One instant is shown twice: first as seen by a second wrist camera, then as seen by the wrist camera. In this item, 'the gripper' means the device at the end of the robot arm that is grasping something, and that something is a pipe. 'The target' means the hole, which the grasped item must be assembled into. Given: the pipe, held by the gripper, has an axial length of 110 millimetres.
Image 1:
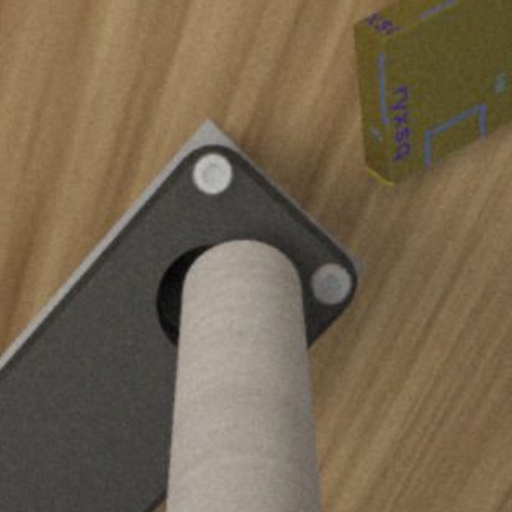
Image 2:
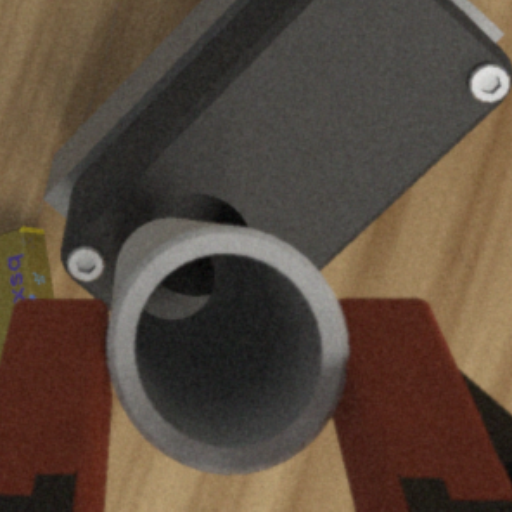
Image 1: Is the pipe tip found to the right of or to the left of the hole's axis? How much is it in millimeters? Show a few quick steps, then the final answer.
Tip at [241, 293], hole at [213, 303]
Gap along the axis ≈ 7.1 mm
Pushed straight in, it lands at [239, 290]
Its miss has a component of 25.7 px to the right
Scale that way ≈ 5.79 px/mm
Offset = 25.7 / 5.79 = 4.4 mm
Answer: 4.4 mm right
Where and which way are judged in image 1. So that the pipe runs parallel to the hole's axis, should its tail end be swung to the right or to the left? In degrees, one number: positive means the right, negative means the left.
1
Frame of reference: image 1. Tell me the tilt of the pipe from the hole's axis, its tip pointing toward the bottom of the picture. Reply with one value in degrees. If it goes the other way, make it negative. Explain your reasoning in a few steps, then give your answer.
Tip at [241, 293]
50 mm back along its center line: [243, 484]
If it were straight, that would be at [260, 331]
The difference has a component of 159.5 px toward the bottom of the picture
At about 7.75 px/mm, that's 159.5 / 7.75 = 20.6 mm
Its tail end leans asin(20.6 / 50) = 24° that way, so its tip points toward the top of the picture
Answer: -24
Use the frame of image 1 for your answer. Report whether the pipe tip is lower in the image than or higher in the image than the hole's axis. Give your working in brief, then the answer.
Tip at [241, 293], hole at [213, 303]
Gap along the axis ≈ 7.1 mm
Pushed straight in, it lands at [239, 290]
Its miss has a component of 13.1 px toward the top of the picture
Scale that way ≈ 5.81 px/mm
Offset = 13.1 / 5.81 = 2.3 mm
Answer: higher
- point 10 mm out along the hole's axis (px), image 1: [215, 309]
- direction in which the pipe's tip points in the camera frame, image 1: [0.09, -0.63, 0.77]
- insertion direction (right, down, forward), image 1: [0.07, -0.25, 0.97]
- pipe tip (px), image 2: [171, 274]
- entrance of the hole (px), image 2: [195, 245]
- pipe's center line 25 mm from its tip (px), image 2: [178, 283]
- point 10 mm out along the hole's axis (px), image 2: [197, 271]
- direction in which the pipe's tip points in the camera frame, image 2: [0.04, 0.17, 0.98]
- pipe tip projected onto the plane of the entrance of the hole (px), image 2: [170, 256]
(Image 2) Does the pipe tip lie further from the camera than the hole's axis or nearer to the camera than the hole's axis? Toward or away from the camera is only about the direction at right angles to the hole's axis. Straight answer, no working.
further
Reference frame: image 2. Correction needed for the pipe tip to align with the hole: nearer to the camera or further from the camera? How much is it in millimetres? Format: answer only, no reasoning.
2.0 mm nearer
